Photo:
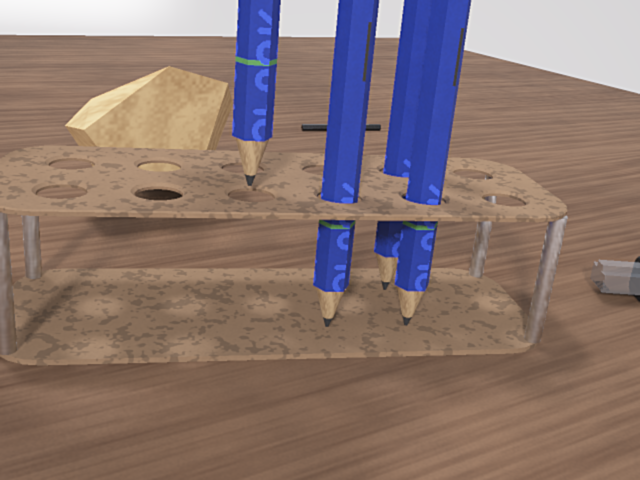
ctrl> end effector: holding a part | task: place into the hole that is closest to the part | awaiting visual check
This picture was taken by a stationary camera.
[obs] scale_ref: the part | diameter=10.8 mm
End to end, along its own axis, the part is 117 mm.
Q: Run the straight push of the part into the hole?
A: Yes. It's lined up and straight, so push it straight in.

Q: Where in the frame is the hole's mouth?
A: [251, 193]

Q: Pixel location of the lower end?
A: [249, 185]

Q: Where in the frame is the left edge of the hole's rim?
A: [228, 191]

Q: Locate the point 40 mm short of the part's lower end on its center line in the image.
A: [257, 35]

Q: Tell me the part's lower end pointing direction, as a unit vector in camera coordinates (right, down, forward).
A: [-0.09, 0.93, 0.37]

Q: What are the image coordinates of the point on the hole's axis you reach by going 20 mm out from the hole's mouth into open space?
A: [255, 121]

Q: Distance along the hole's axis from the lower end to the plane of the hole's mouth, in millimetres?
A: 2.0 mm

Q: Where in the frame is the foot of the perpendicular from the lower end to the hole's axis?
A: [251, 186]

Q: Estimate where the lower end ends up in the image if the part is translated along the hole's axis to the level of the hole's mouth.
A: [249, 192]
